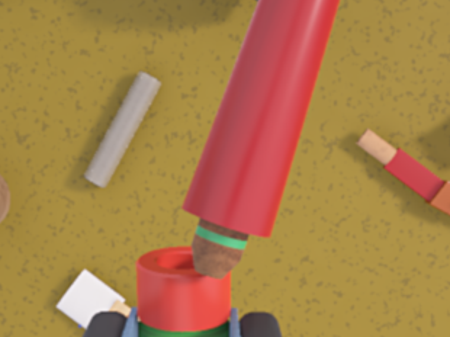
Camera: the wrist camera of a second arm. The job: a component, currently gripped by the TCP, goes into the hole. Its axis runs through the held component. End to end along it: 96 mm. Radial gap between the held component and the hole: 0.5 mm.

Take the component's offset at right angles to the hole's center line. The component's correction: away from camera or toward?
Away from the camera.

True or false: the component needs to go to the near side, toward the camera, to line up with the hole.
False

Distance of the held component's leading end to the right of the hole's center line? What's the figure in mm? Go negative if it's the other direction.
3.8

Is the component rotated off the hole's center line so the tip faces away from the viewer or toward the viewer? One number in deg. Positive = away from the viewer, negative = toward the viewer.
-9

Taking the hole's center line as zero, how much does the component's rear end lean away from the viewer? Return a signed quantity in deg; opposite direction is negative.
9

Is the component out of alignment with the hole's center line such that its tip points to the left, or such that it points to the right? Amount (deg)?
18 degrees left

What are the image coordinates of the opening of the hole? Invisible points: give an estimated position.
(183, 259)

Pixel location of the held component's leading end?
(208, 274)

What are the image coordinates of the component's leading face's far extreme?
(207, 271)

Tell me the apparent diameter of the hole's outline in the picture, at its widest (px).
54

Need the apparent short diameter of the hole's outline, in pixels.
17

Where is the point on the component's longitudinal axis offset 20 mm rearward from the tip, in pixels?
(252, 142)

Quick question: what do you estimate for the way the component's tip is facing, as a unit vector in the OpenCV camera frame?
[-0.31, 0.93, 0.19]

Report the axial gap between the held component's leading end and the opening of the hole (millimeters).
0.9

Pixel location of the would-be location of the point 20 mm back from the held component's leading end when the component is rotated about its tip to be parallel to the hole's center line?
(209, 137)

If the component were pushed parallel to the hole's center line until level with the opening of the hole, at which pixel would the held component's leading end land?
(208, 279)

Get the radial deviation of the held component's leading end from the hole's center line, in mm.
10.1
